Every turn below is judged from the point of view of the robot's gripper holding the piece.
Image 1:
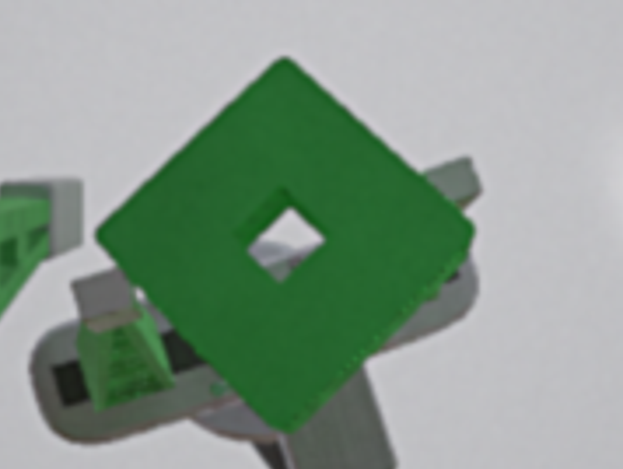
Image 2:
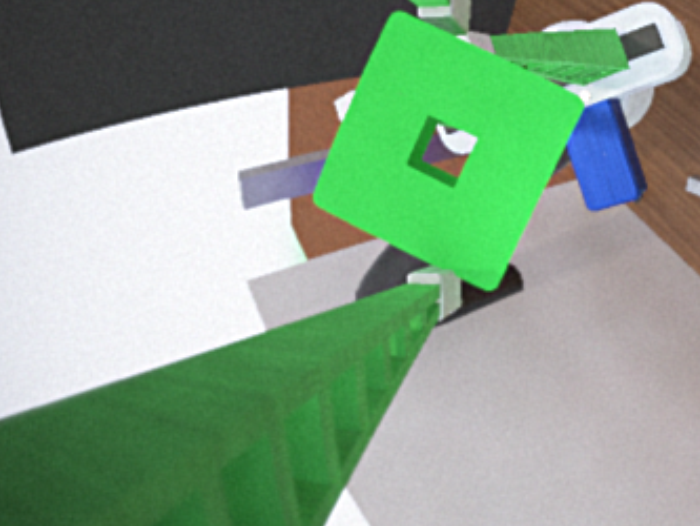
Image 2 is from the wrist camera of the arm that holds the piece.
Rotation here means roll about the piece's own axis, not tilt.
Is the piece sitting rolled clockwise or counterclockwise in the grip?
clockwise
